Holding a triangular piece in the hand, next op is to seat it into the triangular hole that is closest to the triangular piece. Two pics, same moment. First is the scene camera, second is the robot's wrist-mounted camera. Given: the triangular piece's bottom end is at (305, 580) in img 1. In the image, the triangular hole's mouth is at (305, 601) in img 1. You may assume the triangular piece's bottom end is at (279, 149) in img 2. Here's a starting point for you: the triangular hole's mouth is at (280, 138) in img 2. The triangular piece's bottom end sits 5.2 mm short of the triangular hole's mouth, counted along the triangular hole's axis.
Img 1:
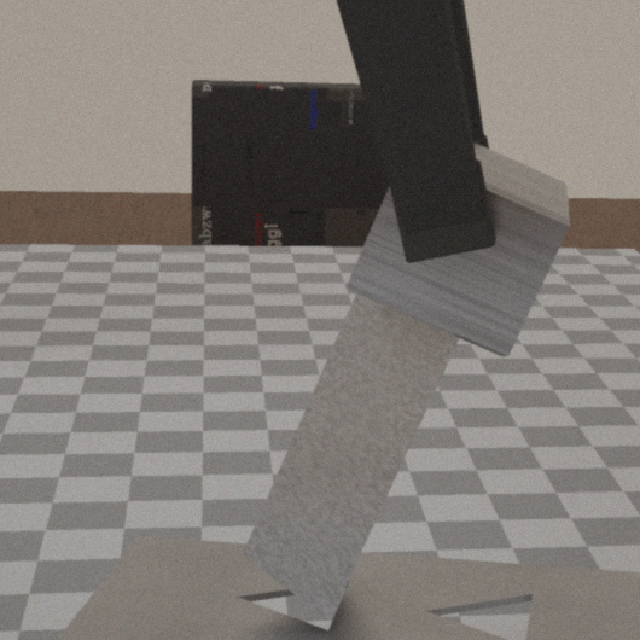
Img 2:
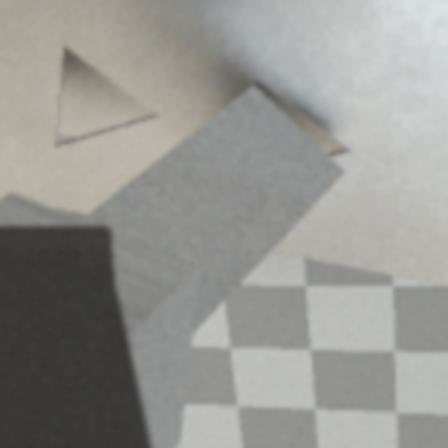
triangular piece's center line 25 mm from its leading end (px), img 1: (348, 486)
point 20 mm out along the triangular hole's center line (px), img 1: (306, 518)
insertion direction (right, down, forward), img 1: [-0.04, 0.97, 0.23]
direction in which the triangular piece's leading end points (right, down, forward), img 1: [-0.41, 0.88, 0.26]
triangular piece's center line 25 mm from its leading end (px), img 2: (226, 197)
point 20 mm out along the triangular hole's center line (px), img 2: (274, 186)
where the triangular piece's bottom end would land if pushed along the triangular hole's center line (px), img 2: (280, 138)
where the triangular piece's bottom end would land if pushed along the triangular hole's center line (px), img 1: (305, 601)
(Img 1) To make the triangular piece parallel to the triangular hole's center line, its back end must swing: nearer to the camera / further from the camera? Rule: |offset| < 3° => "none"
further
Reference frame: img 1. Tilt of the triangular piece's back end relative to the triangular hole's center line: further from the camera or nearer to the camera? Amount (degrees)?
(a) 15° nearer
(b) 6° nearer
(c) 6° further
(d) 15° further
b
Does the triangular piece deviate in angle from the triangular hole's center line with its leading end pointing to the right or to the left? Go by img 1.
left
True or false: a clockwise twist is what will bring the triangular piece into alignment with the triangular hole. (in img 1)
True
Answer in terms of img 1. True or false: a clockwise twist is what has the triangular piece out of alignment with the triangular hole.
False
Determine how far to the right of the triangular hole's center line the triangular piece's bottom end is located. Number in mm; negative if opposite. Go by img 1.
0
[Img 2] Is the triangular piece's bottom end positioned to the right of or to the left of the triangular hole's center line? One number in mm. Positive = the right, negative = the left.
0
